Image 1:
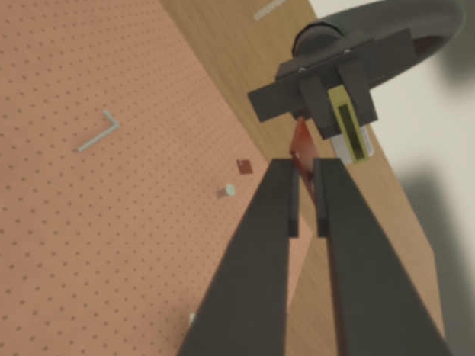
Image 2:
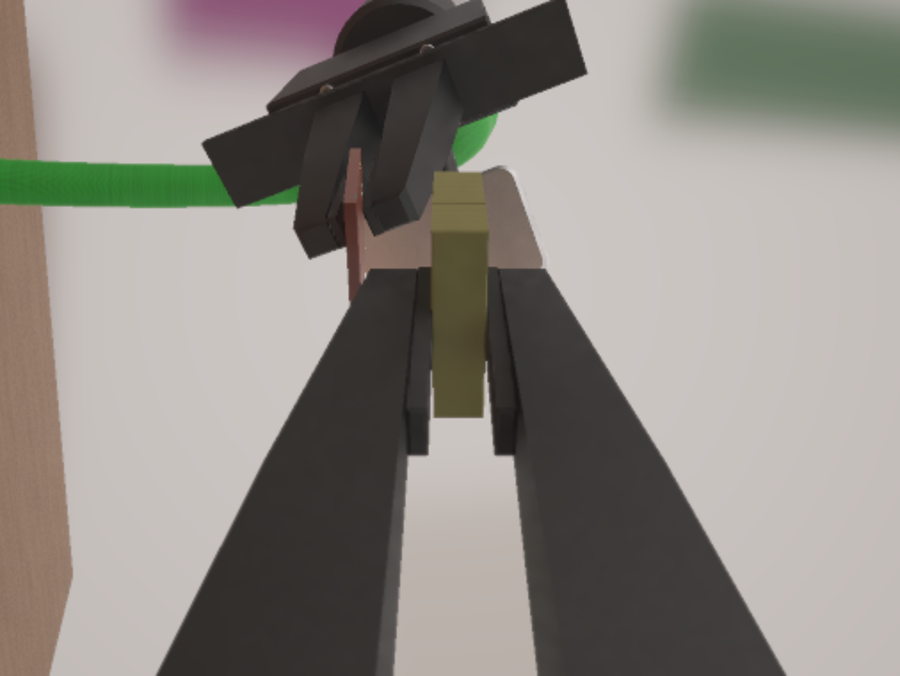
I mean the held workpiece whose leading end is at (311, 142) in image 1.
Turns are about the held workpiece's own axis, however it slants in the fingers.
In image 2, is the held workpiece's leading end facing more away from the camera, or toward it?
toward

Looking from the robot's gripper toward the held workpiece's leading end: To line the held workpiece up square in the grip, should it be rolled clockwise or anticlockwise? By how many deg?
clockwise, 22°

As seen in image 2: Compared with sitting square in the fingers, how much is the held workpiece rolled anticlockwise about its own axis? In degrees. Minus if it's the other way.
-22
